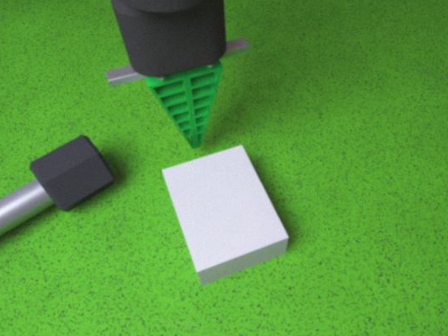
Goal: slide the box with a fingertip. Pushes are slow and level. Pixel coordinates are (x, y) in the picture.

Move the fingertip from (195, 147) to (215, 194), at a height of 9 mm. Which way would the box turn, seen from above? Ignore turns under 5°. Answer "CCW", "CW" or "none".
none
